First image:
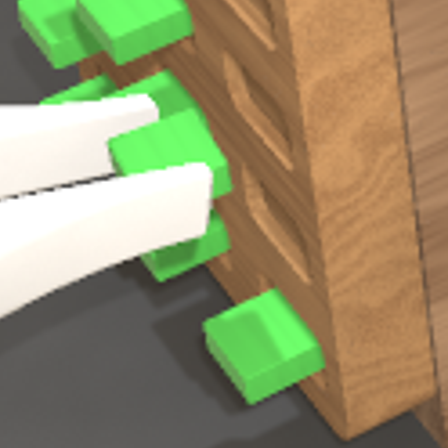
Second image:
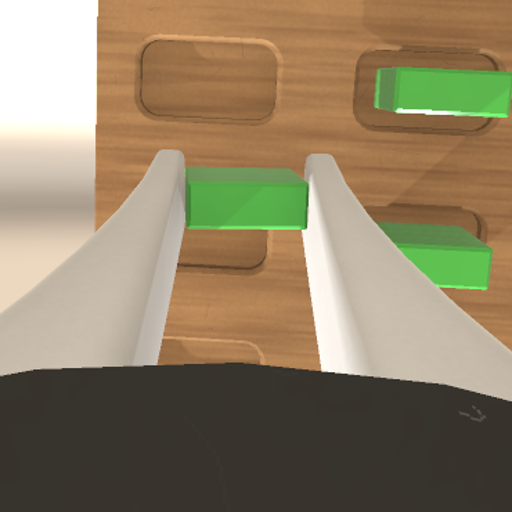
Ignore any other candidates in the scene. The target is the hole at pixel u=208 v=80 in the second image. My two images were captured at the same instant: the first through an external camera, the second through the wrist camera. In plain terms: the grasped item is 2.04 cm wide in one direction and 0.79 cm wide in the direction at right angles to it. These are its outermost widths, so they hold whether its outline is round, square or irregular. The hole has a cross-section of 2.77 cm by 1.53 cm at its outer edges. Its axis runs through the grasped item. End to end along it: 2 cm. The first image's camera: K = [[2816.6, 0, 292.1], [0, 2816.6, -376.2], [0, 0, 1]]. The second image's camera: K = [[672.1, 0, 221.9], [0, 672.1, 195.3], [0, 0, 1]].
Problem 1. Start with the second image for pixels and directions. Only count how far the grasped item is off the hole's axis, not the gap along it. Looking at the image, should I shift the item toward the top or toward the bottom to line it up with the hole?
Shift it toward the top of the image.
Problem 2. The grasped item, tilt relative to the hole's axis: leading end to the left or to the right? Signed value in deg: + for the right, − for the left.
-6
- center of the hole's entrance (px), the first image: (276, 222)
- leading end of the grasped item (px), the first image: (214, 148)
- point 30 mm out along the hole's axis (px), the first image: (149, 281)
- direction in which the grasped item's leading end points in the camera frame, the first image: [0.92, -0.29, 0.27]
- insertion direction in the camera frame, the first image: [0.87, -0.33, 0.36]
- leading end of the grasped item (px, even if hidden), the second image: (237, 187)
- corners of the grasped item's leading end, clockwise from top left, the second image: (187, 169), (287, 170), (285, 205), (187, 204)
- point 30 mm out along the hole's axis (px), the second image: (197, 81)
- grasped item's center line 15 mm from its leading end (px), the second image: (245, 201)
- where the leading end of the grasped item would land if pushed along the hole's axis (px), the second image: (237, 180)
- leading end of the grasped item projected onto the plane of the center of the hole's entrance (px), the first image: (249, 132)
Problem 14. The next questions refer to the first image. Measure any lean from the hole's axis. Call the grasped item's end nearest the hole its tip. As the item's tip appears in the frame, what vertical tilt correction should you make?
Tip tilted up
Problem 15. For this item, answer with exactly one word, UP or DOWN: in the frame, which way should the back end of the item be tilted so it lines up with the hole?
DOWN
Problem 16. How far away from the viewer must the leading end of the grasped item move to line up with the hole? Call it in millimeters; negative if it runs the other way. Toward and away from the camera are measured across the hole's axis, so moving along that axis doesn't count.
8.9
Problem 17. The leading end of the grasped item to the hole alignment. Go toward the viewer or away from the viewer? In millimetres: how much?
8.9 mm away
